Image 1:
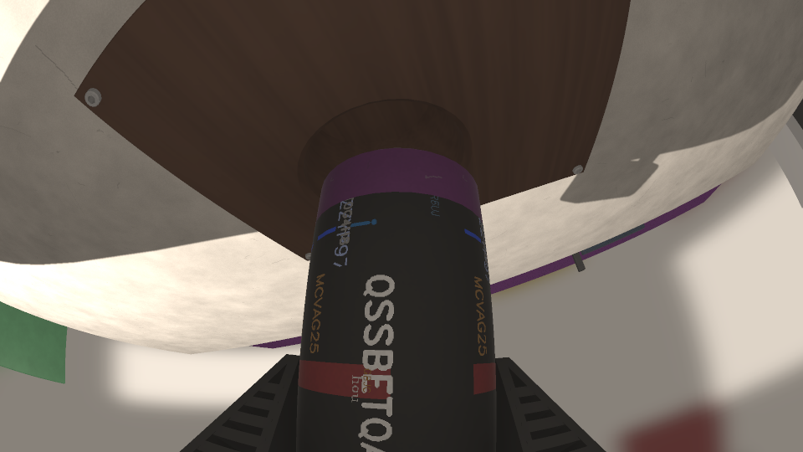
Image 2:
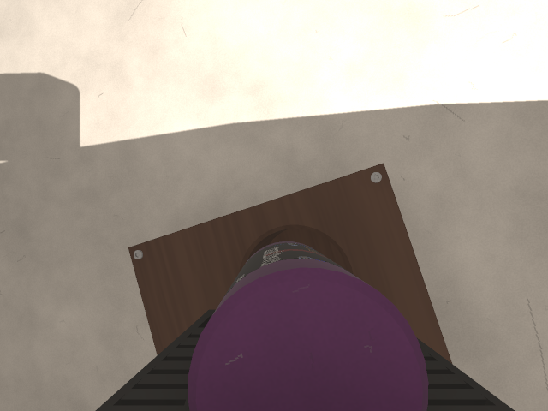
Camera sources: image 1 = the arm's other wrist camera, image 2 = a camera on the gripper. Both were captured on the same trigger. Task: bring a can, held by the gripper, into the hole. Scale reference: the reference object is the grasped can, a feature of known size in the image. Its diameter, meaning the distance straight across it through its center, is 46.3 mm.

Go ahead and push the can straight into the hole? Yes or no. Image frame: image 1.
No. Swing the can's rear end 12° right, pivoting on its leading end. Then slide it straight in.
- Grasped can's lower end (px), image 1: x=399, y=196
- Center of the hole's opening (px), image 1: x=387, y=171
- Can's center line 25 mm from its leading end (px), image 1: x=398, y=276
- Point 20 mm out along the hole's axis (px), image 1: x=399, y=224
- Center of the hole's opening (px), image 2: x=294, y=283
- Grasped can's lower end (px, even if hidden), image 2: x=286, y=291
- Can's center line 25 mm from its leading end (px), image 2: x=289, y=304
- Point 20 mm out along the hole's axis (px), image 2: x=287, y=292
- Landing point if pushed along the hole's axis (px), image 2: x=290, y=286
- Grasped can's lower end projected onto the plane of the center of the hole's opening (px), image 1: x=392, y=167
